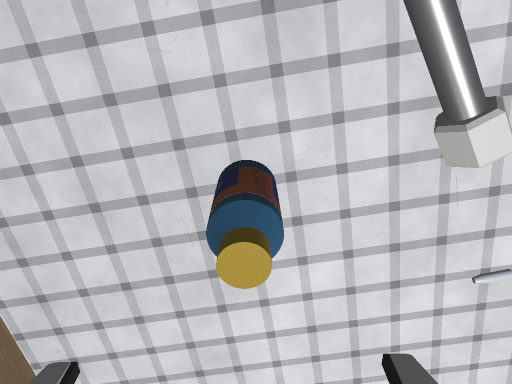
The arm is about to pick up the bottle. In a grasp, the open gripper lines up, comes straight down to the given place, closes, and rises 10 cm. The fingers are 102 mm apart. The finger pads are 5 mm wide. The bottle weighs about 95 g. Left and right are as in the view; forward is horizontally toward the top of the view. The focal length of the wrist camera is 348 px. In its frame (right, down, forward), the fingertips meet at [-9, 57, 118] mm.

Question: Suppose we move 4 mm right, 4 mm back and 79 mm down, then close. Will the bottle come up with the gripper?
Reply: Yes
